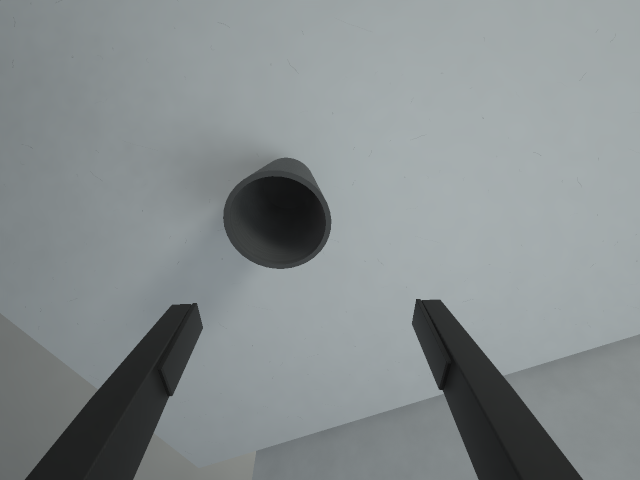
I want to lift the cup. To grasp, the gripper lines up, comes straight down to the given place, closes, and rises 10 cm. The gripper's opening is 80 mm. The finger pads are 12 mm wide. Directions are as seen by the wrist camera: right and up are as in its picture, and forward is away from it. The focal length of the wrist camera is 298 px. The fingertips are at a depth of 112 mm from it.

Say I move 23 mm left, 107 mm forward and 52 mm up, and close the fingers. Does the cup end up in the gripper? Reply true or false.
true

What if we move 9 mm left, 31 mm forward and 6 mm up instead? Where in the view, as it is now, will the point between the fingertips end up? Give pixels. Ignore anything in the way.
[292, 284]

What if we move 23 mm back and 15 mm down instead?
[304, 381]

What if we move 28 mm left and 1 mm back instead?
[231, 314]

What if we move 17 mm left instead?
[263, 313]

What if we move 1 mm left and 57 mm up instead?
[305, 161]

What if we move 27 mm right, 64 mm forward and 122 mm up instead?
[357, 80]

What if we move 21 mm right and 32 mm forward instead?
[353, 296]

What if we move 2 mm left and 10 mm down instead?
[303, 340]
